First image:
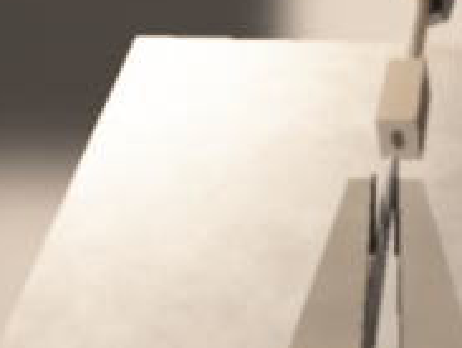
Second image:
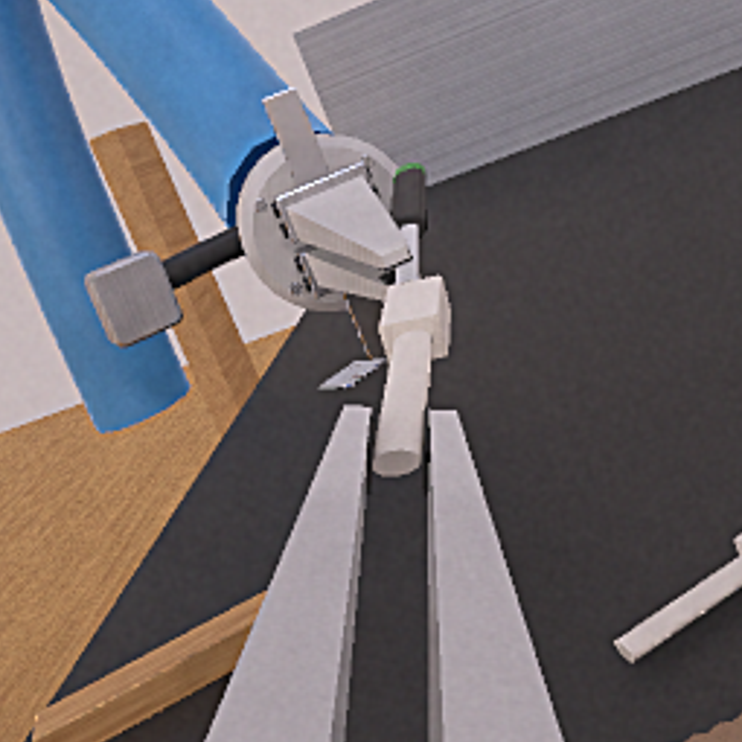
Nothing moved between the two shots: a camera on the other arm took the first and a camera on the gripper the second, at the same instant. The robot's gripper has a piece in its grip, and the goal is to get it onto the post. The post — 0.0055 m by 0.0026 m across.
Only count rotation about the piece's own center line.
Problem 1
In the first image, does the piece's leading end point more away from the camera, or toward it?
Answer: toward
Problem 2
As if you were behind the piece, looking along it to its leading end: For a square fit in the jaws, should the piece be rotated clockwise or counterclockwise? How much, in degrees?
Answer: clockwise, 17 deg
